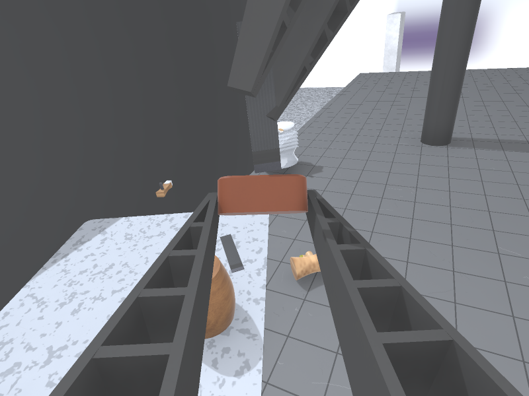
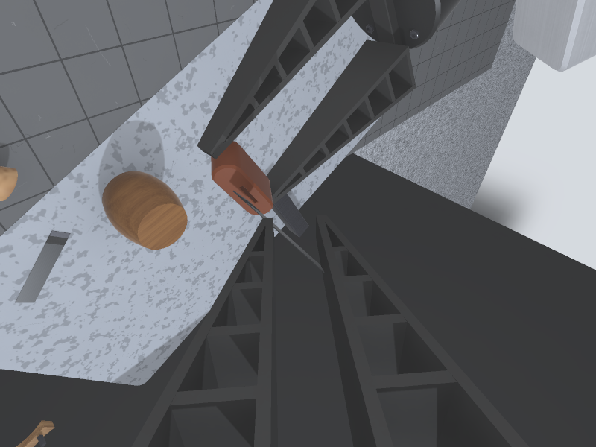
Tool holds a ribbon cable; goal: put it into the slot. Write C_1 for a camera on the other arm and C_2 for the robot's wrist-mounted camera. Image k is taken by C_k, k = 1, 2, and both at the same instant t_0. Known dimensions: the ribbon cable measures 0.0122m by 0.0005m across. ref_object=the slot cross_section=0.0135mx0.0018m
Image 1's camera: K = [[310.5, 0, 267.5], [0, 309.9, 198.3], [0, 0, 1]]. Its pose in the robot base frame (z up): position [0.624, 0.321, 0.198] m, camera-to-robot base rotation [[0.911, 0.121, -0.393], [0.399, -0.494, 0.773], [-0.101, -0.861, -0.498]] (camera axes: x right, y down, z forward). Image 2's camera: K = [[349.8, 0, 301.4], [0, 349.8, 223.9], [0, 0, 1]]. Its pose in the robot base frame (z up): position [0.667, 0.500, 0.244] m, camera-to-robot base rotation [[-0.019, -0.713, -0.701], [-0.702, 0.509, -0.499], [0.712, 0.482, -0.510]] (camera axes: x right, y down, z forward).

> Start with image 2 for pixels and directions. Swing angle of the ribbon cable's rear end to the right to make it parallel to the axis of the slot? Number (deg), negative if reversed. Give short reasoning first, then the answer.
Leading end at [240, 196]
50 mm back along its center line: [317, 264]
If it were straight, that would be at [249, 302]
The difference has a component of 69.9 px to the right
At about 2.72 px/mm, that's 69.9 / 2.72 = 25.7 mm
Its rear end leans asin(25.7 / 50) = 31° that way, so its leading end points to the left
Answer: -31

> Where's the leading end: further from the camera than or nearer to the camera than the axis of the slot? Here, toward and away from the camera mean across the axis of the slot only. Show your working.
Image 2: leading end at [240, 196], slot at [248, 195]
Image 1: leading end at [268, 171], slot at [258, 177]
Let g be the gap along the axis, d the offset away from image 2's camera, and s the offset to the right in image 2
s ≈ -3.6 mm
In image 2 it looks 0.2 mm out along the axis: 0.77 g + 0.63 d + 0.01 s = 0.2
In image 1 it looks 2.6 mm out along the axis: 0.98 g - 0.09 d + 0.18 s = 2.6
Solving: g = 3.0 mm, d = -3.3 mm
Answer: Nearer

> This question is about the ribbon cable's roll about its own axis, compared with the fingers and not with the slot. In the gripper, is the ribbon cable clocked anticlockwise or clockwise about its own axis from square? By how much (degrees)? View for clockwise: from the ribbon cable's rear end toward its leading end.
Anticlockwise, 33 degrees

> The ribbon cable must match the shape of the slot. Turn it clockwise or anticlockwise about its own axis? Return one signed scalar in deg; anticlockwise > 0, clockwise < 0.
-5

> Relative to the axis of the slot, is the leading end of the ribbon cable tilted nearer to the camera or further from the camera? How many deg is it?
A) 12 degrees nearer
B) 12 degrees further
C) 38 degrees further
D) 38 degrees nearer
B

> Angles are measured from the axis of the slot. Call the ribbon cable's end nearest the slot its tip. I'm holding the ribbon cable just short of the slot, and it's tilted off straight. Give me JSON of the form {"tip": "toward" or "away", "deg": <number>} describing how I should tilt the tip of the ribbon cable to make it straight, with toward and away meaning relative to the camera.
{"tip": "toward", "deg": 12}

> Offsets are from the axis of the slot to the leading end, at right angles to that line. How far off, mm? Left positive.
3.6 mm

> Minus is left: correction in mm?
3.6 mm
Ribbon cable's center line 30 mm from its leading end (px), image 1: [261, 102]
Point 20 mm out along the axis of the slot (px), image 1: [256, 134]
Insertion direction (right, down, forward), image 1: [0.03, 0.99, -0.13]
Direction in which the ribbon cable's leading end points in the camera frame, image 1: [0.10, 0.90, 0.42]
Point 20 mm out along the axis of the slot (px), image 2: [252, 231]
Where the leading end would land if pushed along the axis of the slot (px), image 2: [240, 191]
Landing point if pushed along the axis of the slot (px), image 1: [268, 177]
